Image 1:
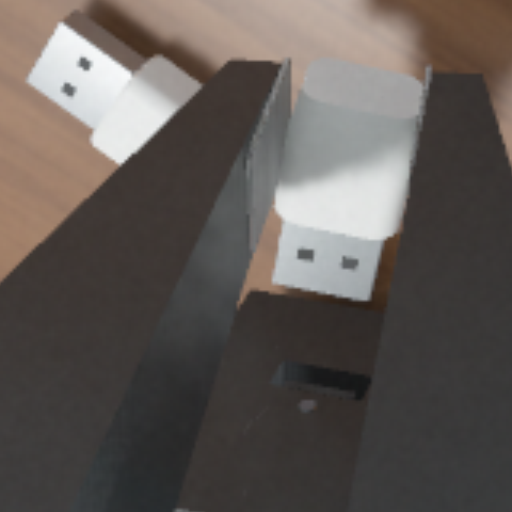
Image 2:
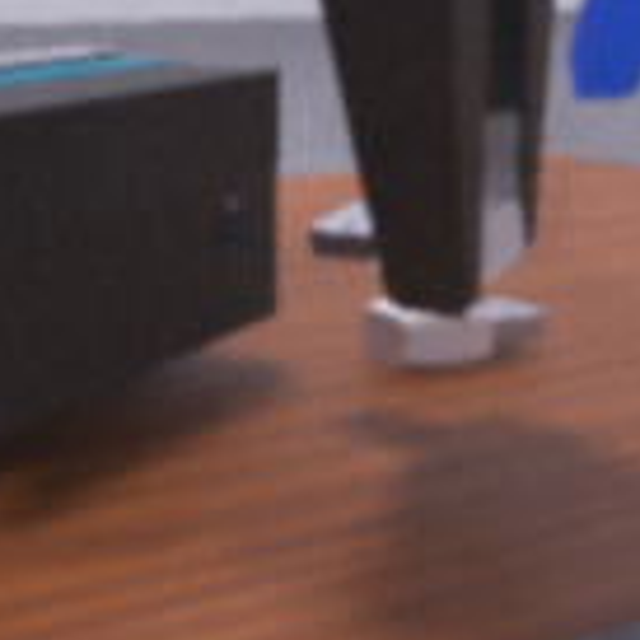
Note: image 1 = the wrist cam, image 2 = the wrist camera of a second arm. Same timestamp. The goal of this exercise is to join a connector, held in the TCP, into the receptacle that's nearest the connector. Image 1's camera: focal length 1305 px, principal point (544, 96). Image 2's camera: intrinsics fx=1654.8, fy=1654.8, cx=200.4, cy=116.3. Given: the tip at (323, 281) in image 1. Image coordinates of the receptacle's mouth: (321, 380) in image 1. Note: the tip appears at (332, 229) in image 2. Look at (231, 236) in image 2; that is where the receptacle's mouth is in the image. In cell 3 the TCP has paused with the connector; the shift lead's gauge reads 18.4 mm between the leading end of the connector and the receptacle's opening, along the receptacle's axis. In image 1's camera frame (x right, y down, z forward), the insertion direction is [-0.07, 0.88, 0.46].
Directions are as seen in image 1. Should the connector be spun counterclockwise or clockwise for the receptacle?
Clockwise
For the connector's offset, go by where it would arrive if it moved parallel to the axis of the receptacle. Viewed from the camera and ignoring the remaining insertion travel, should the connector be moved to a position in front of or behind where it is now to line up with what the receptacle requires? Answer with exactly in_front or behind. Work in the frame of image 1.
behind
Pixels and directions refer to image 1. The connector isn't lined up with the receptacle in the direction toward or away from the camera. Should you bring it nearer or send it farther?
Farther
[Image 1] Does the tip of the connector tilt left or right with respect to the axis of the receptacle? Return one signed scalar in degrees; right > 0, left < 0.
-9
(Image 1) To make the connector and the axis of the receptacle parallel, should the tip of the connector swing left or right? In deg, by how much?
Right, 9°
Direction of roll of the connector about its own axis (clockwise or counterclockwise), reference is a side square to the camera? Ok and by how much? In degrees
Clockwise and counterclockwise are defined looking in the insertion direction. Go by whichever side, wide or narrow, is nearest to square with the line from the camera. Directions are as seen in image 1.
Clockwise, 1°
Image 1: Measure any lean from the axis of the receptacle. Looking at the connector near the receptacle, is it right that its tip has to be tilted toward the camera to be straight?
Yes
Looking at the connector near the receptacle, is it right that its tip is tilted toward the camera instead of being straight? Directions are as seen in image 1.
No
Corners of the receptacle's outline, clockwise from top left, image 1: (283, 359), (373, 376), (361, 401), (268, 383)
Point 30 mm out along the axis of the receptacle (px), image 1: (319, 186)
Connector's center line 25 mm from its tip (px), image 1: (357, 118)
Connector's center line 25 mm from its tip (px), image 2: (473, 239)
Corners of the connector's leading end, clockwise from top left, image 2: (306, 228), (352, 202), (356, 230), (311, 256)
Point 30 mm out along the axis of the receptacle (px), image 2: (406, 255)
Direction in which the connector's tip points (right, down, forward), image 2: [-0.75, -0.01, 0.66]
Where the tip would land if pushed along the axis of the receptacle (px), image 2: (226, 218)
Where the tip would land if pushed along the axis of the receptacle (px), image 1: (324, 398)
